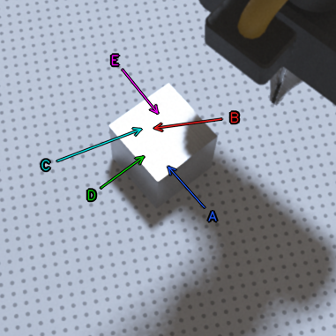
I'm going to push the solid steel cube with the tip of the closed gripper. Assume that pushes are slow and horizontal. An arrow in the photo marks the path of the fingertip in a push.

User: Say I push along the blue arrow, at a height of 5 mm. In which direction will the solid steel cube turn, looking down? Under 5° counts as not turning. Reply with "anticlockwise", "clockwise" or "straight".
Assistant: straight
